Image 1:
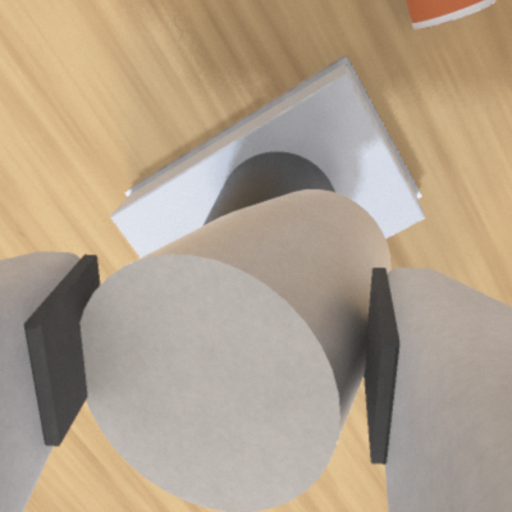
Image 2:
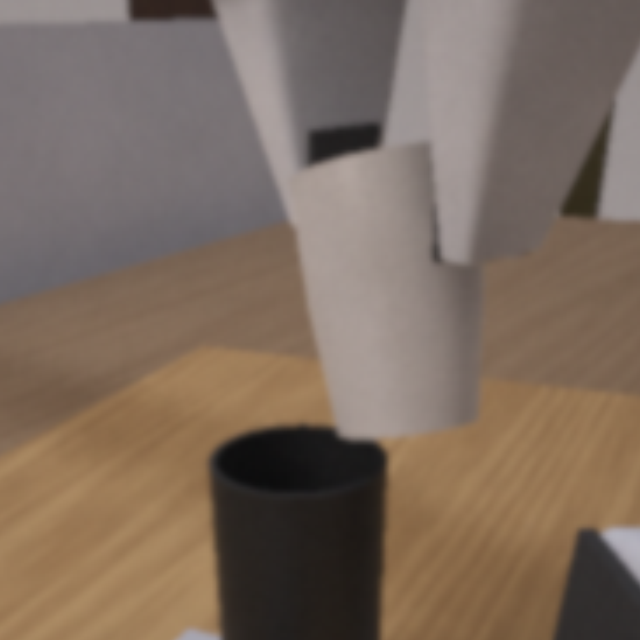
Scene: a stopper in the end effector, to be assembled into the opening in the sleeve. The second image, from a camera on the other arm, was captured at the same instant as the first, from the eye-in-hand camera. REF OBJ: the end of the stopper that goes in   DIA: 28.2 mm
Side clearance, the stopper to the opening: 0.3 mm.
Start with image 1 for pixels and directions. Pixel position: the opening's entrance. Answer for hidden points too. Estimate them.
(253, 322)

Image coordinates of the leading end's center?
(318, 261)

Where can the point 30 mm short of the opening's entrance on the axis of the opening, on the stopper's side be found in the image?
(229, 428)

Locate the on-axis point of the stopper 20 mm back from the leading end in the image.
(273, 310)

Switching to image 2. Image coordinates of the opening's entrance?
(297, 457)

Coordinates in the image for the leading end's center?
(407, 425)

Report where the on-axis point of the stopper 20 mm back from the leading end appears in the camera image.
(395, 304)

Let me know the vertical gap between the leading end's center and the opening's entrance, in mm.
6

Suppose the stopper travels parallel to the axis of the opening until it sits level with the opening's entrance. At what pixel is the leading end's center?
(405, 458)

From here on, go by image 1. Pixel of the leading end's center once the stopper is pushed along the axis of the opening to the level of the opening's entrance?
(318, 247)

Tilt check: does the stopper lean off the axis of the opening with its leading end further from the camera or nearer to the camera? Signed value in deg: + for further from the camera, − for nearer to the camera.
0.9

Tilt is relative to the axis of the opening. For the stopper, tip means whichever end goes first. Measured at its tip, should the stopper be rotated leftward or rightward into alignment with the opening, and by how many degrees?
Leftward, 16.4°

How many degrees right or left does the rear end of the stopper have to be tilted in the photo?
16.4° right.

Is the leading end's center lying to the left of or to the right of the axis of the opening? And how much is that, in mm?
9 mm right

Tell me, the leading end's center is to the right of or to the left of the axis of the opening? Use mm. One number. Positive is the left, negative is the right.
-9

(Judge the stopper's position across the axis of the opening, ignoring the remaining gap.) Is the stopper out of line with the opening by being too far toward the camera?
Yes

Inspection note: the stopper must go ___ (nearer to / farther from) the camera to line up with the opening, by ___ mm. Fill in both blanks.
Farther from, 16 mm
